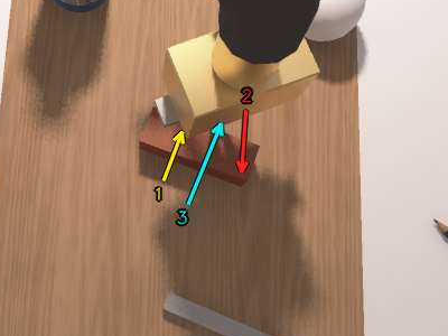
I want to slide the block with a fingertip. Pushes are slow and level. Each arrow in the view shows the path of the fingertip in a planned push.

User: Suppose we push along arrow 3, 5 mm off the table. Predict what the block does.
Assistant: It slides, and turns counterclockwise by about 50° (seen from above).
